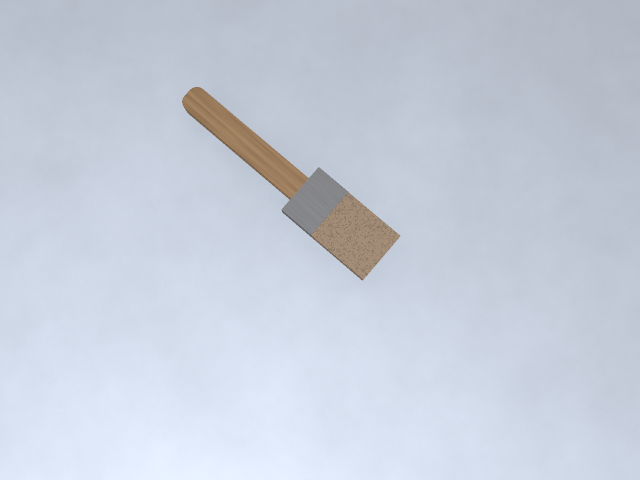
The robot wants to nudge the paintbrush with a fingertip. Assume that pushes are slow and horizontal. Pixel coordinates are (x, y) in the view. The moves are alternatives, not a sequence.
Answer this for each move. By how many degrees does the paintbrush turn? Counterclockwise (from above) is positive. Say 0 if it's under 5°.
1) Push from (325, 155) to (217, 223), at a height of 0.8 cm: 22
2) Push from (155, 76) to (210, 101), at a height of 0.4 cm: 0
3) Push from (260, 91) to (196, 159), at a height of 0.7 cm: 26
